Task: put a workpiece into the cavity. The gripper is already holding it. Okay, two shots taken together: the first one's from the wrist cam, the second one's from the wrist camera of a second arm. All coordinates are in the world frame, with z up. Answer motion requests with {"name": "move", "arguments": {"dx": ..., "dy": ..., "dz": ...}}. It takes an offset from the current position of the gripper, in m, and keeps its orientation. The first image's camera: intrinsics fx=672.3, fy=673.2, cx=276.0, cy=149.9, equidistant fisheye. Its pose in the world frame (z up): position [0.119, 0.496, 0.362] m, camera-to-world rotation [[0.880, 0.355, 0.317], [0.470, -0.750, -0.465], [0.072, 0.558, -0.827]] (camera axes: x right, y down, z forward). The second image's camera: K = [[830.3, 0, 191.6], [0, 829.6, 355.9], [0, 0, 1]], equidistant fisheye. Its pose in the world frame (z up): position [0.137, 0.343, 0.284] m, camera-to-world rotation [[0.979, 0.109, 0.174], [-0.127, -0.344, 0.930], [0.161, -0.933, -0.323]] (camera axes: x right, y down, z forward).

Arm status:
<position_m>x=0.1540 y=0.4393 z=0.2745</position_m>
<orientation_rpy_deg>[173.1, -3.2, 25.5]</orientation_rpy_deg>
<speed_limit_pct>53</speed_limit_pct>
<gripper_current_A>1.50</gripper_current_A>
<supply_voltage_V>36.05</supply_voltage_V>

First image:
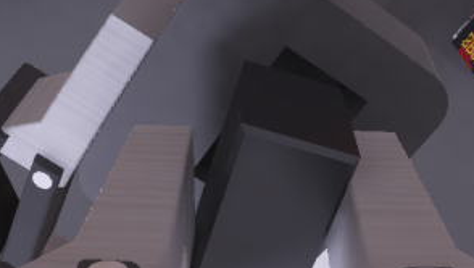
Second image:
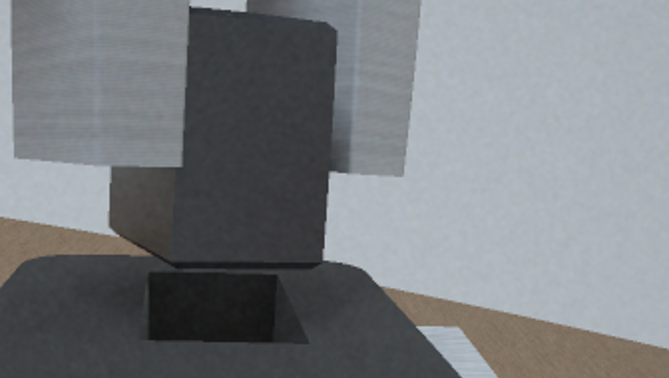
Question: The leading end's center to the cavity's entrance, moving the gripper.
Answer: {"name": "move", "arguments": {"dx": 0.0029, "dy": -0.0004, "dz": -0.0062}}

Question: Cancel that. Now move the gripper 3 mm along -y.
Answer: {"name": "move", "arguments": {"dx": 0.0000, "dy": -0.0030, "dz": 0.0000}}
